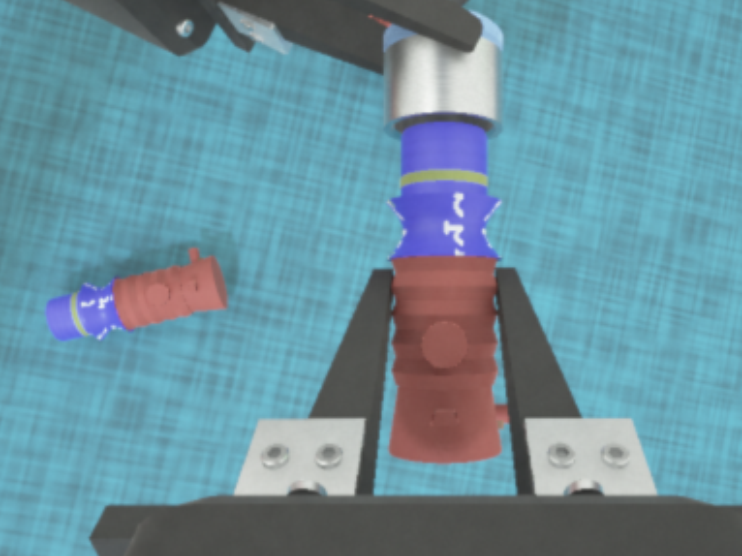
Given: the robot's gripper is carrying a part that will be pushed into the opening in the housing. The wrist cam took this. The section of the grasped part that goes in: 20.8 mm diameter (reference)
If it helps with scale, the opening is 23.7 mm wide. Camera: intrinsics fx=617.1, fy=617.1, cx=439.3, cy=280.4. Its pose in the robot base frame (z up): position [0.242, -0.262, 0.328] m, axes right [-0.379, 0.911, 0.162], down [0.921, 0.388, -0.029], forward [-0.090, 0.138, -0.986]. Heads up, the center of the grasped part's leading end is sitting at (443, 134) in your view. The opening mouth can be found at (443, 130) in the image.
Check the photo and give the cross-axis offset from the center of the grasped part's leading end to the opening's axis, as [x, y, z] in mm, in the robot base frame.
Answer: [0.0, -0.1, 0.0]
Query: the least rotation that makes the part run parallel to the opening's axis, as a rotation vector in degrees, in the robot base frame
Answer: [0, 0, 0]
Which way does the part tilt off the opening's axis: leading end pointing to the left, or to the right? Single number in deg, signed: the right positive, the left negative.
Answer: 0
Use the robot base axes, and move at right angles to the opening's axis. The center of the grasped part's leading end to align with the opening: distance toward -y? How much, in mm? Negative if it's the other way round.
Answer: 0.1
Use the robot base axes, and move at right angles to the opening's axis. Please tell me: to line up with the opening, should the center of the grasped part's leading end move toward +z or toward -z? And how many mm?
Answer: 0.0 mm
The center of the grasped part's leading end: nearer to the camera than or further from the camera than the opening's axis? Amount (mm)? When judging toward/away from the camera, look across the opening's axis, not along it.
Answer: Further, 0.1 mm
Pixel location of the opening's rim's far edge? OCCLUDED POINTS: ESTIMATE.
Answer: (443, 143)
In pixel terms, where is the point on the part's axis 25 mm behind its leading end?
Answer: (444, 237)
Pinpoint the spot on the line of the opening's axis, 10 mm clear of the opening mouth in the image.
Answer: (443, 171)
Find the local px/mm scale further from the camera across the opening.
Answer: 1.2
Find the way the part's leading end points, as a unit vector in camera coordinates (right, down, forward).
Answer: [0.00, -1.00, 0.04]
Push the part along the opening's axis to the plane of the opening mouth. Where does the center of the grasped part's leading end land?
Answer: (443, 130)
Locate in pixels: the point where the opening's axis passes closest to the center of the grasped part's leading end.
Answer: (443, 134)
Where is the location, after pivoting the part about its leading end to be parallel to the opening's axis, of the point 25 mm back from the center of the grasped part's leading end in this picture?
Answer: (444, 237)
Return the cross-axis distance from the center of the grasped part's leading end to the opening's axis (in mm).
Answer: 0.1 mm
